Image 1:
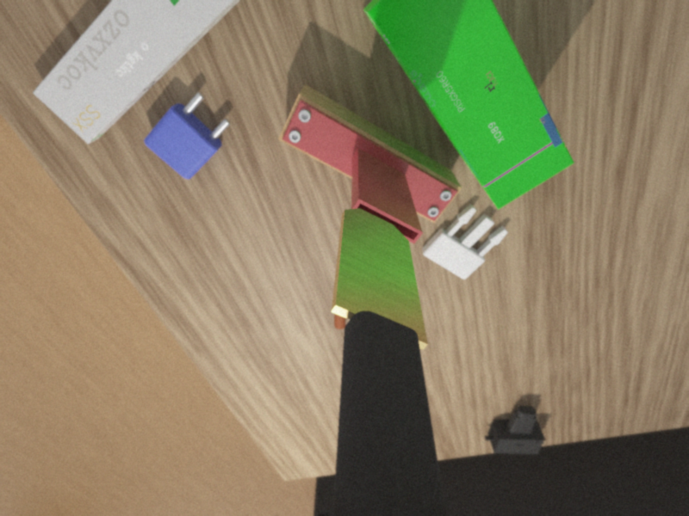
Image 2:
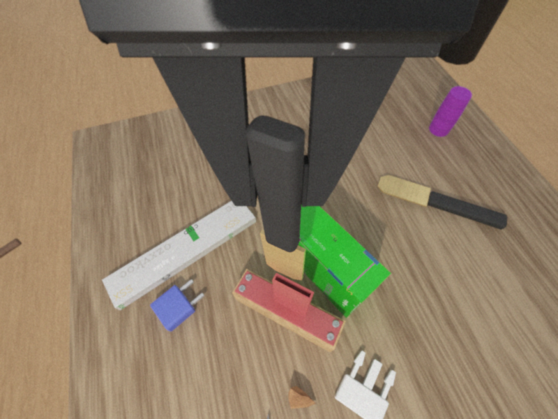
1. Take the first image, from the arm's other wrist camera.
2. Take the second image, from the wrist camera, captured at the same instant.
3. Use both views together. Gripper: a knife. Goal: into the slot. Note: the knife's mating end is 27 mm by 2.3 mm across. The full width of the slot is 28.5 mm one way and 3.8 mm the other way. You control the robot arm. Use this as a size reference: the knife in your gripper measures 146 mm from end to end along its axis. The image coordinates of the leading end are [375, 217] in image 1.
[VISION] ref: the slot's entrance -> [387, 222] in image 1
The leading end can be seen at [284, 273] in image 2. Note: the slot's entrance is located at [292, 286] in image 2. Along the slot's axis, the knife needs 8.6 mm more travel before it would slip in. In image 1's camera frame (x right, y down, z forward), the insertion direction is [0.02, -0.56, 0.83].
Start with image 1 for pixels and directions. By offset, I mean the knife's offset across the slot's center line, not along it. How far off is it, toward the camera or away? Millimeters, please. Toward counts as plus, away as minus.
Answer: +7.5 mm
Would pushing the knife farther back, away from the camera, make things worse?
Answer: No
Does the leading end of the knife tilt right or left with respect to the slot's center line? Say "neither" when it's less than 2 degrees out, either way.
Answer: neither
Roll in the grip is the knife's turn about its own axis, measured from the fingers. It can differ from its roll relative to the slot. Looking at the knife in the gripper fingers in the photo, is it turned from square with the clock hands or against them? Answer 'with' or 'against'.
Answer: with
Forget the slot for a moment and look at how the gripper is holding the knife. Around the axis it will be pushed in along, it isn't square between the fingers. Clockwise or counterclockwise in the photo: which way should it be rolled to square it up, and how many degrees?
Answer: counterclockwise, 26 degrees
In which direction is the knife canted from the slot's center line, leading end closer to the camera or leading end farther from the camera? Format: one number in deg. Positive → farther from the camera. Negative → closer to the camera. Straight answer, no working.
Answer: 0
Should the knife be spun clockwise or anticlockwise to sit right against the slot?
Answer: clockwise
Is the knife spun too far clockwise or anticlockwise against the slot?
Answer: anticlockwise
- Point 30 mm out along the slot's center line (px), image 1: [394, 263]
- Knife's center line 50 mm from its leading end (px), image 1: [379, 303]
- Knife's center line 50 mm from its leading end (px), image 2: [283, 247]
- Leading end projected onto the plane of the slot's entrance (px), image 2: [284, 277]
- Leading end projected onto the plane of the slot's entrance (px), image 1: [374, 207]
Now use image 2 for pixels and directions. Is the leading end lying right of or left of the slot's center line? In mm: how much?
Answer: Left, 6.3 mm
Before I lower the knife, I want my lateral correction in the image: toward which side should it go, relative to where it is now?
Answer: The right.
